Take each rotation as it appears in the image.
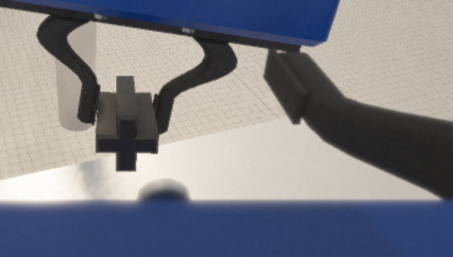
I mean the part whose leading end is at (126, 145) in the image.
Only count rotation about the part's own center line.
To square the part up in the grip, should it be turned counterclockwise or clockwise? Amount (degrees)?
Clockwise, 9 degrees

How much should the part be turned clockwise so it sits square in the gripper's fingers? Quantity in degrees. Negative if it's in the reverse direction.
9

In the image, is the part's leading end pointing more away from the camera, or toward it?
Toward
